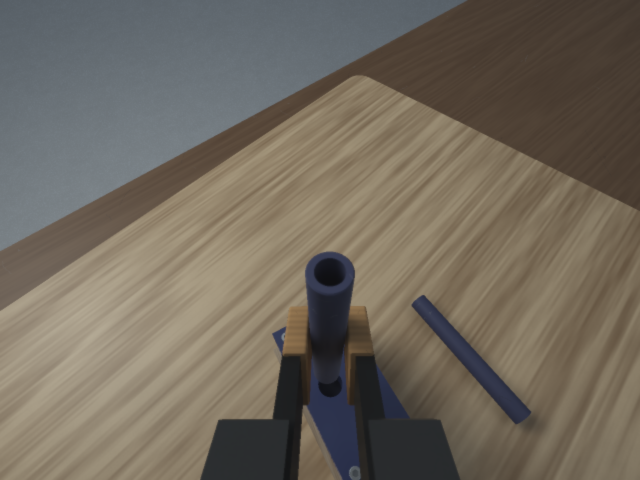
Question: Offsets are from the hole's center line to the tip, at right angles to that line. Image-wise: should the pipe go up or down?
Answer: Down
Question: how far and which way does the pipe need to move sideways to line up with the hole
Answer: 1.5 mm right
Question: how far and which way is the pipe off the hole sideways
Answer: 1.5 mm left
